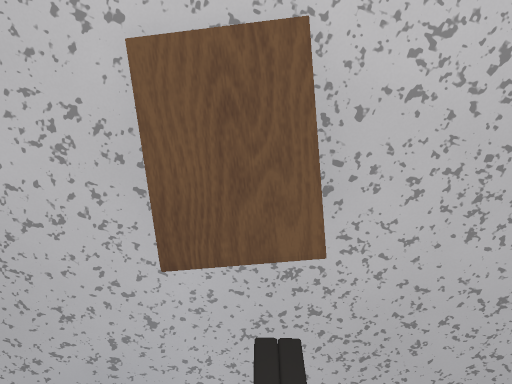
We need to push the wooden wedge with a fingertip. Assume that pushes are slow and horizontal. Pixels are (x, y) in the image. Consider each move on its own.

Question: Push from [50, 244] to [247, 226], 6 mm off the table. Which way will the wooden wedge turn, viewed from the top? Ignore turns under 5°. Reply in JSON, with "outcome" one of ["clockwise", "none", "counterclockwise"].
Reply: {"outcome": "counterclockwise"}

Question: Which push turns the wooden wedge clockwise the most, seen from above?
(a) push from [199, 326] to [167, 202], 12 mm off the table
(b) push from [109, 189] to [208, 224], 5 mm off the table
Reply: (a)

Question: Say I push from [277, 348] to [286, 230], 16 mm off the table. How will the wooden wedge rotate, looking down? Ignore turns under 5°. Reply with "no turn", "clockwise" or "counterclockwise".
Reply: counterclockwise

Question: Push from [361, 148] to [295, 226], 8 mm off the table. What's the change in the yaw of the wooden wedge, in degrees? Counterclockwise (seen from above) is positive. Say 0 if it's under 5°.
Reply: -23

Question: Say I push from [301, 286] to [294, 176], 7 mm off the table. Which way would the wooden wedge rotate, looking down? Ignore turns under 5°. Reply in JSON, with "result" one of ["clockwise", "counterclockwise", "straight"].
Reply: {"result": "counterclockwise"}

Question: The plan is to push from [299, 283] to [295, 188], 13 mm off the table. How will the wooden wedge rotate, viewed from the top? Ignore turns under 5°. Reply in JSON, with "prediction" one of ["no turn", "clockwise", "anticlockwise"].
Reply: {"prediction": "anticlockwise"}

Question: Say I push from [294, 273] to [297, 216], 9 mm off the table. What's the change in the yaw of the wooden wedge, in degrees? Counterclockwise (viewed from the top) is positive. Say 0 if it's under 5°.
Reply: 13

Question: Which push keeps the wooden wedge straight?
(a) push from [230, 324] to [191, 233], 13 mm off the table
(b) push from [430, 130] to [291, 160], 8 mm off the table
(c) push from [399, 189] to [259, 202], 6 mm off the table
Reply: (b)
